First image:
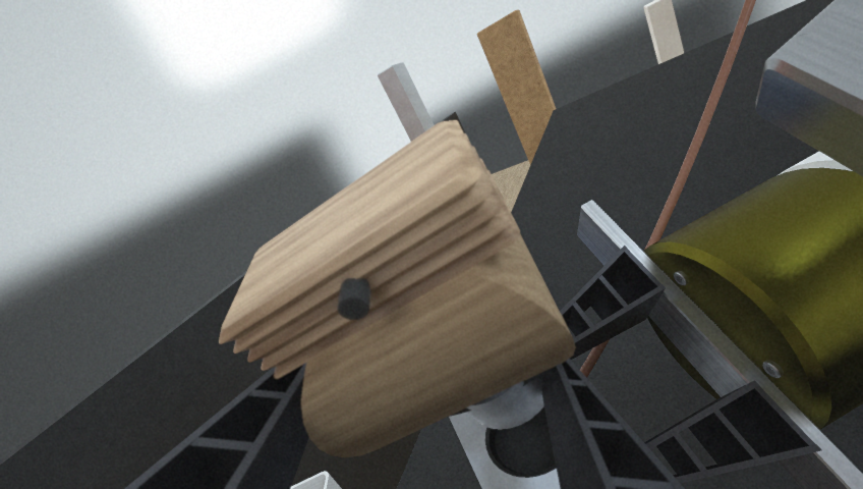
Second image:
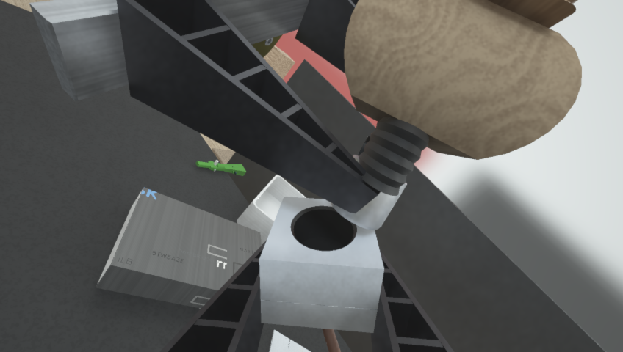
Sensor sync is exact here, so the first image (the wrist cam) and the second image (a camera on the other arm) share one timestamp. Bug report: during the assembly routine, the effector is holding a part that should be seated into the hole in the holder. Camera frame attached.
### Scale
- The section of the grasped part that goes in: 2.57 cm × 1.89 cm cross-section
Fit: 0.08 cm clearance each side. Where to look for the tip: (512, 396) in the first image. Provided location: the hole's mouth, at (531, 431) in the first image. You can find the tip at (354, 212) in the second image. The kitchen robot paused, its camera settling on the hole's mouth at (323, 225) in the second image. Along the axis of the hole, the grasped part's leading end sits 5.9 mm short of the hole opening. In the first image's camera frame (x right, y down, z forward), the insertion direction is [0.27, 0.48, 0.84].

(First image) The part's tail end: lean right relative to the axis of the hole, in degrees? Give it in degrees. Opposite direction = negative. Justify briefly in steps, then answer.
Tip at (512, 396)
50 mm back along its center line: (415, 299)
If it were straight, that would be at (484, 352)
The difference has a component of 73.5 px left
At about 4.62 px/mm, that's 73.5 / 4.62 = 15.9 mm
Its tail end leans asin(15.9 / 50) = 19° that way, so its tip points right
Answer: -19

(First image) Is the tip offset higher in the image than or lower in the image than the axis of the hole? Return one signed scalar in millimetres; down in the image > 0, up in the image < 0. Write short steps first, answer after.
Tip at (512, 396), hole at (531, 431)
Gap along the axis ≈ 5.9 mm
Pushed straight in, it lands at (514, 399)
Its miss has a component of 32.0 px up in the image
Scale that way ≈ 3.57 px/mm
Offset = 32.0 / 3.57 = 9.0 mm
Answer: -9.0

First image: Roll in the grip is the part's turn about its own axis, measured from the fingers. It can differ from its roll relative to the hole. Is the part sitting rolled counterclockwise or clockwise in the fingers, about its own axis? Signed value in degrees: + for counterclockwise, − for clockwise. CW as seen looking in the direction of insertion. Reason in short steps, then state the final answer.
Across its tip, its midline runs from (477, 412) to (549, 379)
Square in the fingers, that would run from (477, 404) to (551, 387)
So it's rolled about 12° counterclockwise
Answer: 12

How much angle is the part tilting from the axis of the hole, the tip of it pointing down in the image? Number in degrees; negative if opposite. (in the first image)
17

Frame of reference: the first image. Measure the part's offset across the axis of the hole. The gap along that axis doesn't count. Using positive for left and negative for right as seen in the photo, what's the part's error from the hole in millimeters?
+4.1 mm

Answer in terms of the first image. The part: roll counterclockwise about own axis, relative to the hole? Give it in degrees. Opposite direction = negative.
-10
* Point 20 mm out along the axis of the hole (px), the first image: (526, 423)
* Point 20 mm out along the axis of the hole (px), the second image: (327, 170)
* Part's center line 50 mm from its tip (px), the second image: (437, 69)
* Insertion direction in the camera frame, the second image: [-0.05, 0.93, 0.37]
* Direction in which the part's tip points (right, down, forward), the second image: [-0.46, 0.86, 0.21]
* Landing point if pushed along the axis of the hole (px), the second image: (352, 227)

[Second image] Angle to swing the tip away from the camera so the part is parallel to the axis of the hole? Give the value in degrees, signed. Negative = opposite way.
11
